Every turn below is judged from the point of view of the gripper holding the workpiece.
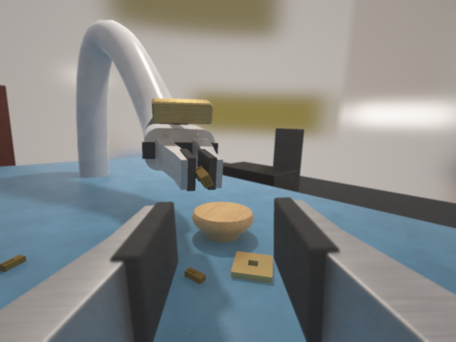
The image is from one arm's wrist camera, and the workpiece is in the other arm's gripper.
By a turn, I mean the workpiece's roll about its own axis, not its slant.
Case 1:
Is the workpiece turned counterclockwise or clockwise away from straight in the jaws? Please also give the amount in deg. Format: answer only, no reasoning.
25 degrees clockwise
